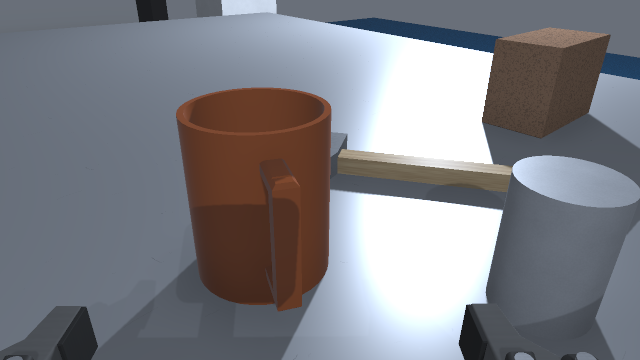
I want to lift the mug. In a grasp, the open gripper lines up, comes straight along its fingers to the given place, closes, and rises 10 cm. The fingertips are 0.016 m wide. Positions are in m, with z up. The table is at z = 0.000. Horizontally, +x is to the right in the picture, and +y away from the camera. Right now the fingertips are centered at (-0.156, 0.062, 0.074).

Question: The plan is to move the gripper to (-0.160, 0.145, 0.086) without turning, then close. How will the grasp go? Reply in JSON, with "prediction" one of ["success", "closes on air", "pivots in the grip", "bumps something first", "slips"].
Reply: {"prediction": "success"}

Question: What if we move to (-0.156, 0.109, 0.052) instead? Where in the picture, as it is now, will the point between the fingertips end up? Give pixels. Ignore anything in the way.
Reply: (289, 279)

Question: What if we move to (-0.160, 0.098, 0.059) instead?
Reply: (276, 285)
